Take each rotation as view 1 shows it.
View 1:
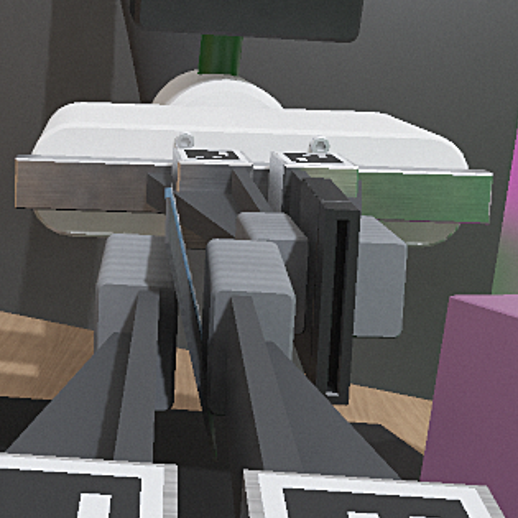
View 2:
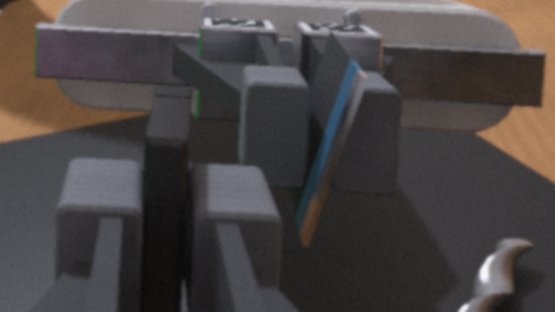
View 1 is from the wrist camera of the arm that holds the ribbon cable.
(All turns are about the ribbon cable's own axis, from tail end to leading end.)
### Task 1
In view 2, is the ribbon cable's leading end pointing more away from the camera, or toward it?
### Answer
Toward
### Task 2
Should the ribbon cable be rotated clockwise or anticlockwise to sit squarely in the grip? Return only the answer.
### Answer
Clockwise
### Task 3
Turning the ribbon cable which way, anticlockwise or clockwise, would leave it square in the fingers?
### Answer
Clockwise
